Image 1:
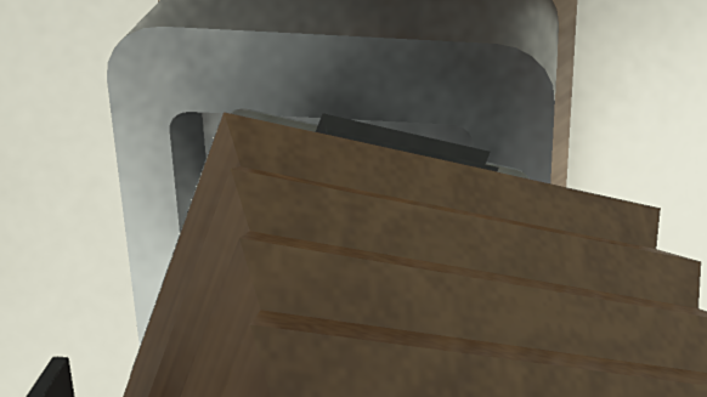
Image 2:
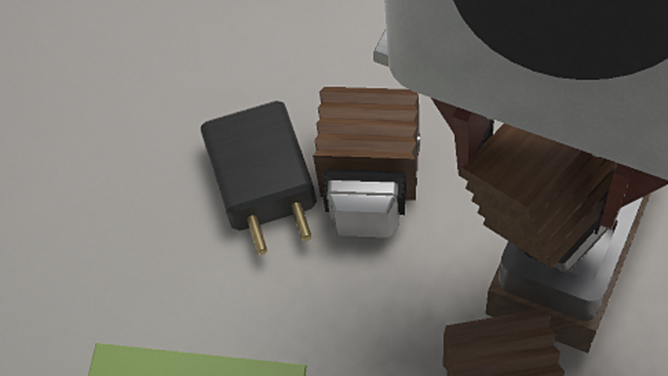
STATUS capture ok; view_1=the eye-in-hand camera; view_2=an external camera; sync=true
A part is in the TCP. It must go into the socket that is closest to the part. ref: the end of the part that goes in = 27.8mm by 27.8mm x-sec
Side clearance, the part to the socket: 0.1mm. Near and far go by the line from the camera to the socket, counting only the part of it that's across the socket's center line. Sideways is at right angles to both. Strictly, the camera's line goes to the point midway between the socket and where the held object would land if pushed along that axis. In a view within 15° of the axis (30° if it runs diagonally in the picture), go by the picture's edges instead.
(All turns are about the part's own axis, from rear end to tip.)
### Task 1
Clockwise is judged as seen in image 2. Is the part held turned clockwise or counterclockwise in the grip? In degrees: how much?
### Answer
21° clockwise
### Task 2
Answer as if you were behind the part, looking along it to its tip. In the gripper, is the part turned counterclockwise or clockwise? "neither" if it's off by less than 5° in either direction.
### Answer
clockwise
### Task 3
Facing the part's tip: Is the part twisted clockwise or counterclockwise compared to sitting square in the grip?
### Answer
counterclockwise
